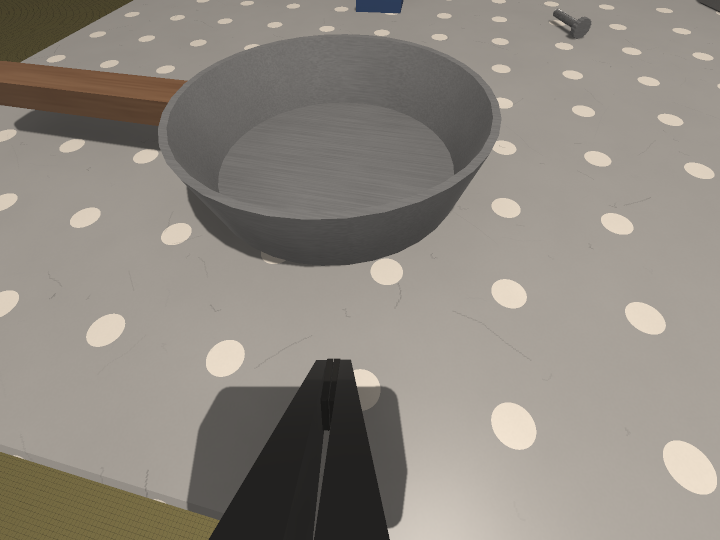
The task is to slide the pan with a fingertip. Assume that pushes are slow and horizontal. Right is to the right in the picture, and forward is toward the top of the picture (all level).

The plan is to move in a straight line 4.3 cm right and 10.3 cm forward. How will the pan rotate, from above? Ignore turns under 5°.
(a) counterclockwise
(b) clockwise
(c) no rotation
a
